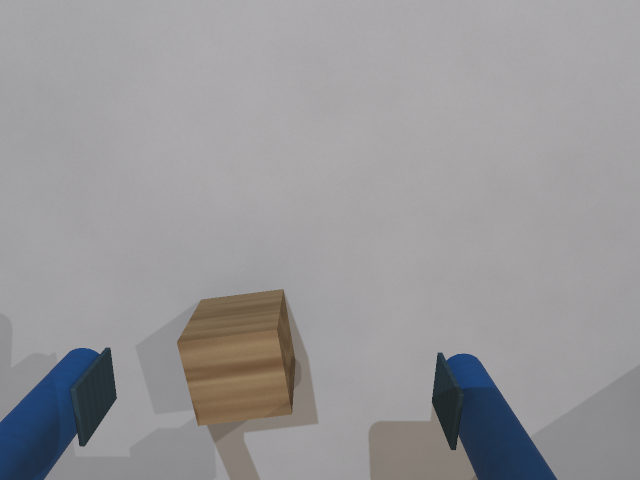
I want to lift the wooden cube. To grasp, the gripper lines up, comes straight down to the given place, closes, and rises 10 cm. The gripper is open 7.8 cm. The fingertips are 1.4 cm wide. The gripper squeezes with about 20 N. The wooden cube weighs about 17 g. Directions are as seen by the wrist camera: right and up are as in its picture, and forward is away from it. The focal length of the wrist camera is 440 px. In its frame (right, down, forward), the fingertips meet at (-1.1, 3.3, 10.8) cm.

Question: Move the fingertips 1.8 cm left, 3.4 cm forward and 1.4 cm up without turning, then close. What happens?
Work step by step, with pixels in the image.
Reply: Open fingertips: (109, 297) and (352, 301)
Their height above the table: 1.8 cm
Way in: clear.
The fingers overlap it by 1.2 cm from their tips.
They meet a corner or a slope.
That's too steep for friction to hold.
Answer: It slips out as the fingers close.
